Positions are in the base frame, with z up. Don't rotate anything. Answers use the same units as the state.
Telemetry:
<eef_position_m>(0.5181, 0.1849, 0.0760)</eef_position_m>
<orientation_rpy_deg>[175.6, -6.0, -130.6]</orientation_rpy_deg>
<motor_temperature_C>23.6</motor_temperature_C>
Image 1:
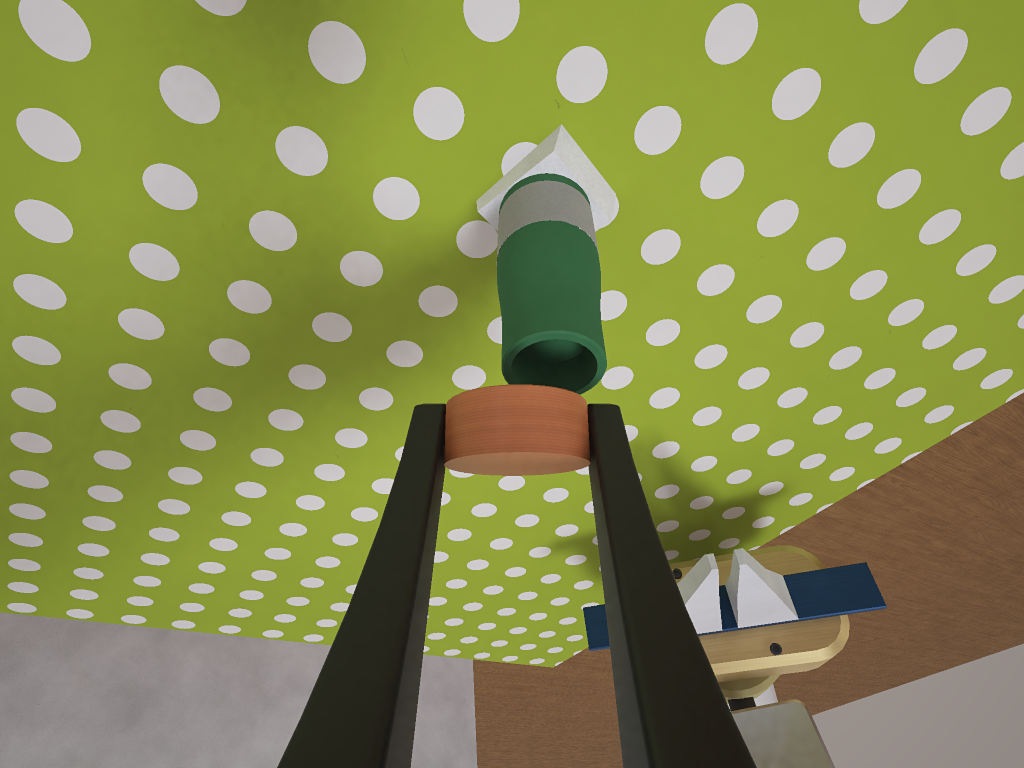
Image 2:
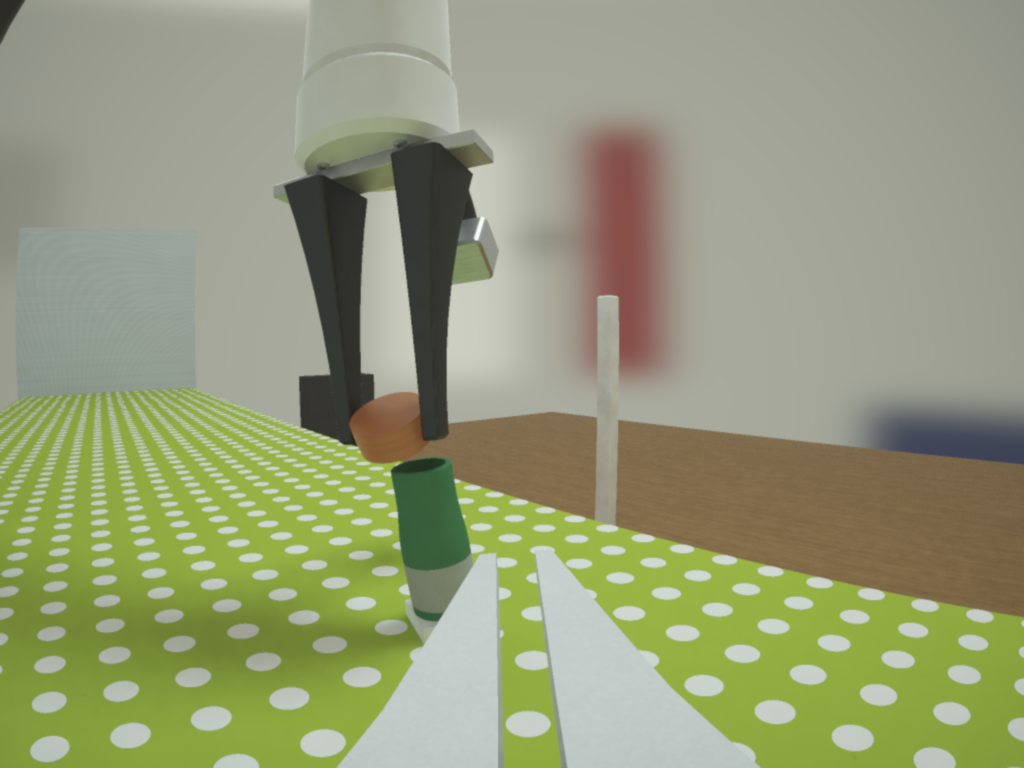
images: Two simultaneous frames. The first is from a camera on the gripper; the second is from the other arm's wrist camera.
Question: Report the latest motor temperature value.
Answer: 23.6 C
